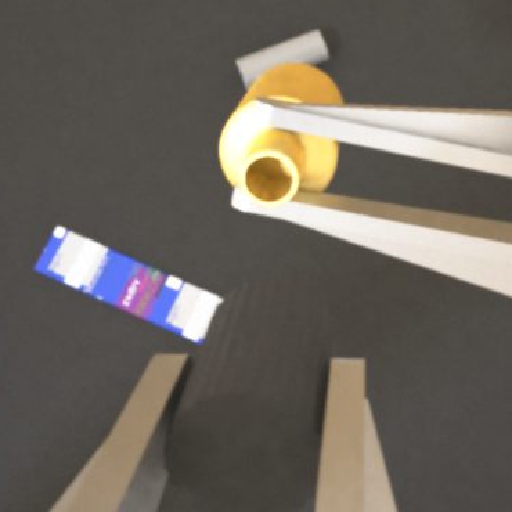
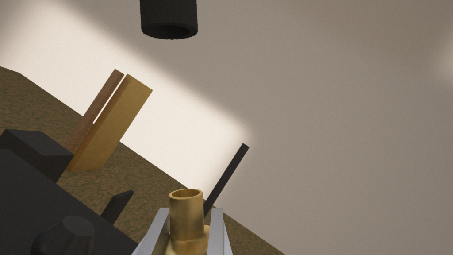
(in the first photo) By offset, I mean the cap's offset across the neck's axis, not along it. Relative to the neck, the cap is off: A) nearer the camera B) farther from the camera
B
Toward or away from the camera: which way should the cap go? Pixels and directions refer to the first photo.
Toward the camera
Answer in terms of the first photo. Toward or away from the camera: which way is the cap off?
Away from the camera
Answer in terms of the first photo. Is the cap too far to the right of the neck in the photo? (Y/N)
Y
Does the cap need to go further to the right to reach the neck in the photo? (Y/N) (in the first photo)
N
